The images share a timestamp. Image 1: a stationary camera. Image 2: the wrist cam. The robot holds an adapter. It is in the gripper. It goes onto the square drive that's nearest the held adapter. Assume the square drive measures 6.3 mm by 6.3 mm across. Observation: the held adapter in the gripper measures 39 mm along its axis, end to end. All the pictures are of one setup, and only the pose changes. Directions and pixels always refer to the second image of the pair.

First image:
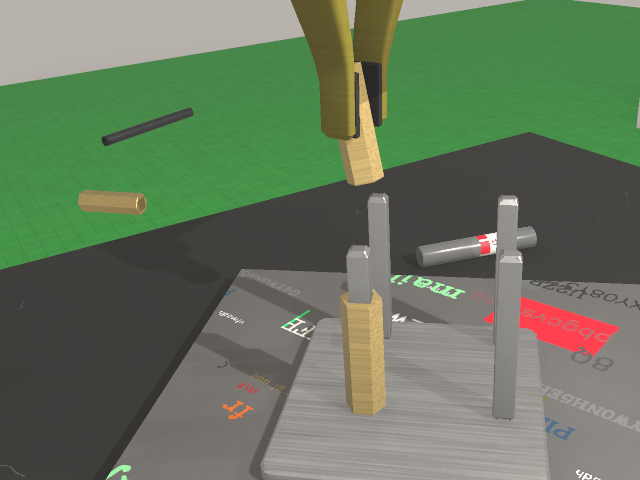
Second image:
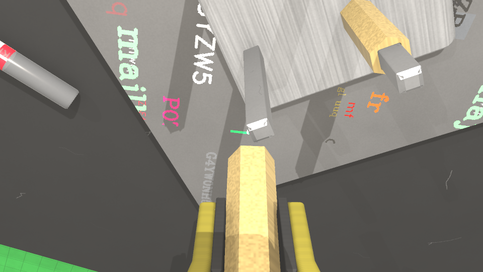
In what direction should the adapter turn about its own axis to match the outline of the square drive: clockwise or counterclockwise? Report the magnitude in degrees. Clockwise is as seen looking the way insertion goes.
5° clockwise

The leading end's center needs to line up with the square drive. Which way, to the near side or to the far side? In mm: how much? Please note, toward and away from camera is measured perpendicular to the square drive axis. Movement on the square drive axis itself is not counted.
5.8 mm to the near side

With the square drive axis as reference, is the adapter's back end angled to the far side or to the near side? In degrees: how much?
12° to the far side

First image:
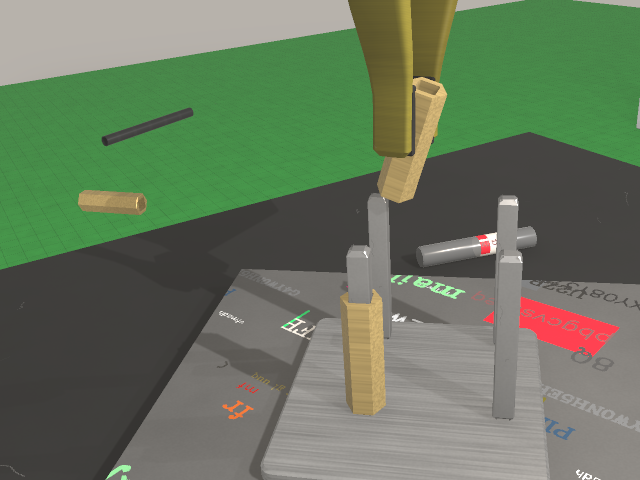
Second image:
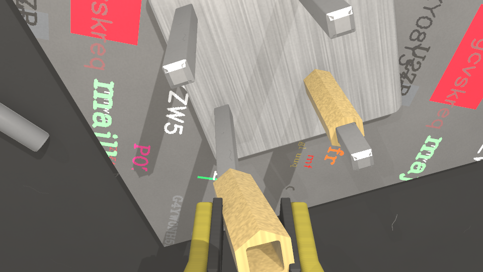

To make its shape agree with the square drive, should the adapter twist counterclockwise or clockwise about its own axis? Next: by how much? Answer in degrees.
9° counterclockwise

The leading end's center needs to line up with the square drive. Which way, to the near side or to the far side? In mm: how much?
6.4 mm to the far side

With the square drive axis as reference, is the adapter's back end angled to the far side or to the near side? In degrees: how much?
19° to the near side
